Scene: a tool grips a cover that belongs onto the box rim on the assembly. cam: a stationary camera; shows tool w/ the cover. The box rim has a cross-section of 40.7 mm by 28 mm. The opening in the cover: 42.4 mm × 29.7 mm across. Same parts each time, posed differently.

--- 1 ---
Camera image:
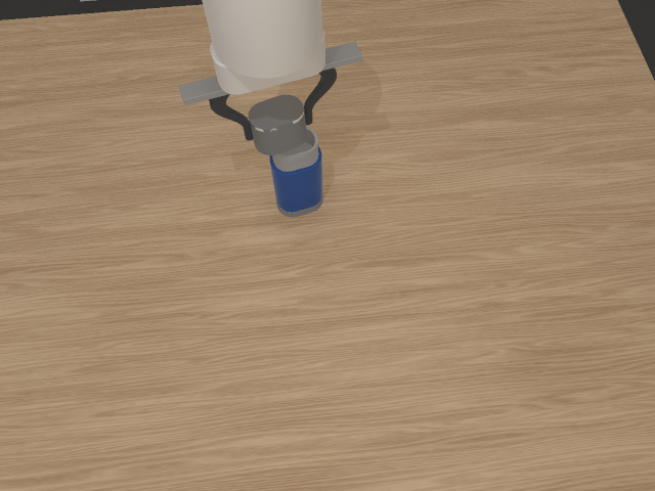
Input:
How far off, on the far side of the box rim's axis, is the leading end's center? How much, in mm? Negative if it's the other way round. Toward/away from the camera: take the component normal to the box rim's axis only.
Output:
-1.9
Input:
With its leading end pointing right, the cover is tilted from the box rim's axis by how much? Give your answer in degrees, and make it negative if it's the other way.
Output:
2
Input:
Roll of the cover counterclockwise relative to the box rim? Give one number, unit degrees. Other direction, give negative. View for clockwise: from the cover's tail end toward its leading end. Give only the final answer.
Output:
7
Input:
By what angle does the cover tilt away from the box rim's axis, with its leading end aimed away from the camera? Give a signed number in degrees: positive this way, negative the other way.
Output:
-8
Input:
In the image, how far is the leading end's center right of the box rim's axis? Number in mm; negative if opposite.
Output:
-11.4
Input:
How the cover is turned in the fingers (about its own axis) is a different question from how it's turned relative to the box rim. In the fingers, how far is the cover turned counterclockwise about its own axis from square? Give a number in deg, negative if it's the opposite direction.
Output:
7
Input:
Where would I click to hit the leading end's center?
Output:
[280, 138]
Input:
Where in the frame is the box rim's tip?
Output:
[294, 141]
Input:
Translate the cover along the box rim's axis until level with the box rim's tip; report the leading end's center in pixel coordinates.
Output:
[281, 144]
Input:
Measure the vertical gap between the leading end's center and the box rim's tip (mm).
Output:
9.4

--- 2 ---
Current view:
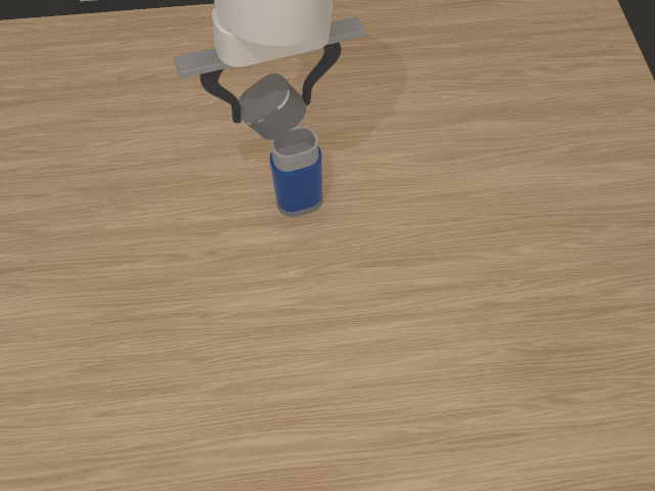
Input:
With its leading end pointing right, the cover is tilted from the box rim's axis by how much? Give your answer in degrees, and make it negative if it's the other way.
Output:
26
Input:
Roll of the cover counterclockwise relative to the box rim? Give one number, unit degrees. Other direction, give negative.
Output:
5
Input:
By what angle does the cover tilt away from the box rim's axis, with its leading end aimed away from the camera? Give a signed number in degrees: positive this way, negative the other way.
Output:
6
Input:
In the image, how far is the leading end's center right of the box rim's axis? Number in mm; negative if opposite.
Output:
-8.3
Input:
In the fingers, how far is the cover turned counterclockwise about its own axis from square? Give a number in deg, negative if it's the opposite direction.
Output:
-1
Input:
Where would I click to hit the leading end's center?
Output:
[281, 116]
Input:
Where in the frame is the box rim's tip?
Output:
[294, 141]
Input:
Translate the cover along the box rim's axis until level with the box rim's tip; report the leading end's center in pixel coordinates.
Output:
[284, 142]
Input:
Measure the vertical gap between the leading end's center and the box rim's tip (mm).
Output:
35.1

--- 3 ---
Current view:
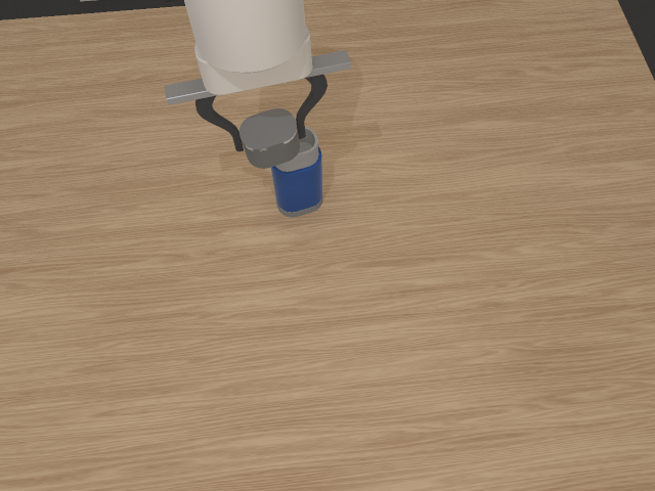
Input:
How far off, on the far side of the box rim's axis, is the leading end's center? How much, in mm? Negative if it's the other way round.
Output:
-12.8
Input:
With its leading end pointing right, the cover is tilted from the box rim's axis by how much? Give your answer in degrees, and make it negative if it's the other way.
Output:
3
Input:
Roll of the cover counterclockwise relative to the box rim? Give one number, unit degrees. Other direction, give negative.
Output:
1
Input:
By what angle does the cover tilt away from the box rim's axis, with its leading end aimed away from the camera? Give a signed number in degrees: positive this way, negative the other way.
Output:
4
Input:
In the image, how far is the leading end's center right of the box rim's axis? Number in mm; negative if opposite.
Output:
-18.6
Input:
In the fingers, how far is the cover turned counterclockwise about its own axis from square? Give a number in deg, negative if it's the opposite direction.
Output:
6
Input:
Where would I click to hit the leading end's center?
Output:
[272, 148]
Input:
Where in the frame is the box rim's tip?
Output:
[294, 141]
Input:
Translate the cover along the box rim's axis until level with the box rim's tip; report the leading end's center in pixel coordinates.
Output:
[274, 156]
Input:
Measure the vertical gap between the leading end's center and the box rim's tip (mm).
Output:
11.1

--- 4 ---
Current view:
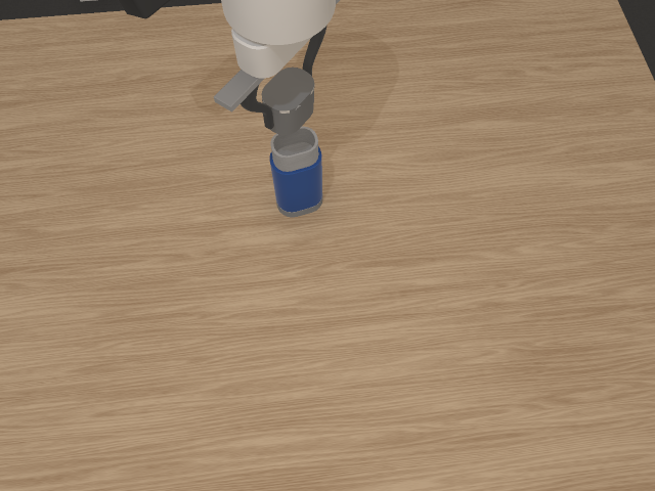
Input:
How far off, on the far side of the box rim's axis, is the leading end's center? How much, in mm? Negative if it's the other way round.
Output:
9.1
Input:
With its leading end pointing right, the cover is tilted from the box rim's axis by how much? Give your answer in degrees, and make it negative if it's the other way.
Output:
-3
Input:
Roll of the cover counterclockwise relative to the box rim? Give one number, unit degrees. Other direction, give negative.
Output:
37
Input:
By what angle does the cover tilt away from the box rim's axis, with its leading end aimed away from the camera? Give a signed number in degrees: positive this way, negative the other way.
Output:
0
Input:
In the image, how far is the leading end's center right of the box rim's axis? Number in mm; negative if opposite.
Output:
-2.3
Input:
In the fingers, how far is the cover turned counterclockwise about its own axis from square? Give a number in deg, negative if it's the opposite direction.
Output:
0
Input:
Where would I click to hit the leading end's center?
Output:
[288, 113]
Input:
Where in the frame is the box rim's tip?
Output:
[294, 141]
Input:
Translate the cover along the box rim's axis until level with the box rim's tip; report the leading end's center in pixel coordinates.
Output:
[290, 133]
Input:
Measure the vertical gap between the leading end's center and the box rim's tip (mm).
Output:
26.6

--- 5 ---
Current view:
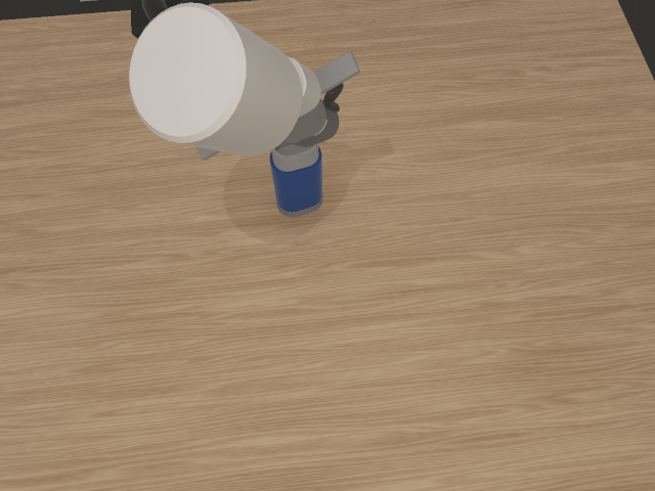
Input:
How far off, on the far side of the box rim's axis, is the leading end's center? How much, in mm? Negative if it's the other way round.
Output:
1.9
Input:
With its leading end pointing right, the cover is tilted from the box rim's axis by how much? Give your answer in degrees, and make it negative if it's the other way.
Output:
22
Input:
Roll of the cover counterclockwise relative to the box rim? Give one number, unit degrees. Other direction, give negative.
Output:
-7
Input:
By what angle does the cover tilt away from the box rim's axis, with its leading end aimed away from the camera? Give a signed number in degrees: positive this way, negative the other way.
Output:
27
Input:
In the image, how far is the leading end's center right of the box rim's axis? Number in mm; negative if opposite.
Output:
17.1
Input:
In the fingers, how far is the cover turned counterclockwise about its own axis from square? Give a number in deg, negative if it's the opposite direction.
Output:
-7
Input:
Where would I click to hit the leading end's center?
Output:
[313, 124]
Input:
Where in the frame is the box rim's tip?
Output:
[294, 141]
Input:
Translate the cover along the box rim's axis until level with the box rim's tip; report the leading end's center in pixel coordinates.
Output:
[314, 138]
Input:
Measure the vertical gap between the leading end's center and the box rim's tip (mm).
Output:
19.4

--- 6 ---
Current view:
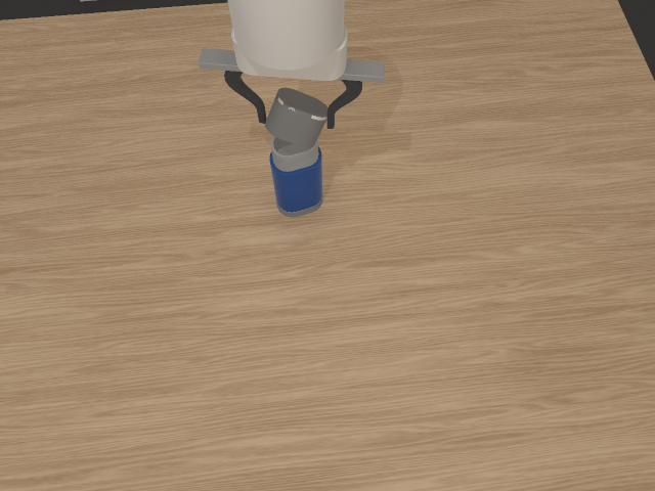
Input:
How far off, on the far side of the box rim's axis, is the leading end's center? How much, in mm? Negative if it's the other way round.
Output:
-0.7
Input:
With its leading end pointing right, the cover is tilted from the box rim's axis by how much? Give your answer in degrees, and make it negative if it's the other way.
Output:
-26
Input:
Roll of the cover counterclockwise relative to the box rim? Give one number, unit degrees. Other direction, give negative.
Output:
-23
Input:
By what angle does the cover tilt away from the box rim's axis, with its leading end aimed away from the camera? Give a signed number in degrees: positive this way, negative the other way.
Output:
-22
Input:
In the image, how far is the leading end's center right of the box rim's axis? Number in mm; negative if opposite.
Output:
-2.6
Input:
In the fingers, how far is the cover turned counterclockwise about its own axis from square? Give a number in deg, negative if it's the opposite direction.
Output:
6
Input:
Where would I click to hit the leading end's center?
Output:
[290, 133]
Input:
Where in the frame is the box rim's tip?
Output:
[294, 141]
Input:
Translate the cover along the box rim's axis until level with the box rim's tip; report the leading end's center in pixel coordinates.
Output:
[291, 142]
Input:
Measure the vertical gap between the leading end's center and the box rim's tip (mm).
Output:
13.4
